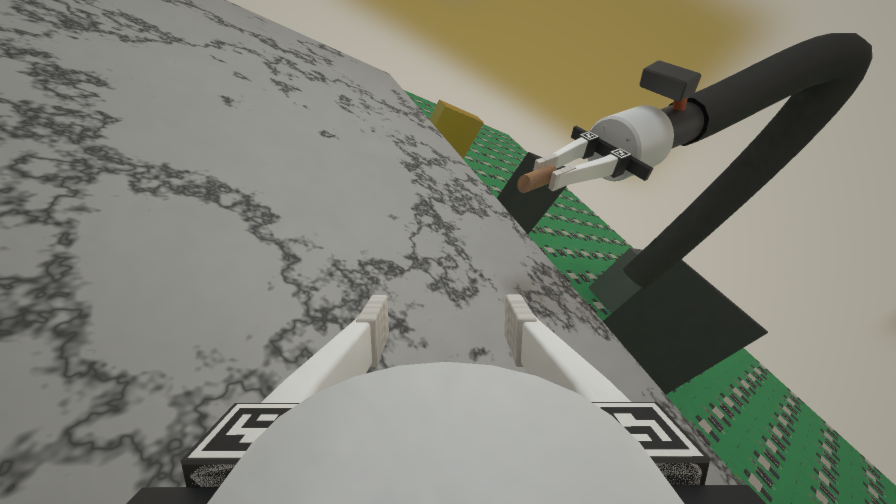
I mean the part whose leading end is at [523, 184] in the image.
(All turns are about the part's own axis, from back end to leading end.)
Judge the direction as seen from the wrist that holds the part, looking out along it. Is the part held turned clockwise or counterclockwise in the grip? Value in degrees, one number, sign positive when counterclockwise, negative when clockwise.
28
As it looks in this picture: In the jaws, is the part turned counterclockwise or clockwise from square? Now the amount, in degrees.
28° clockwise
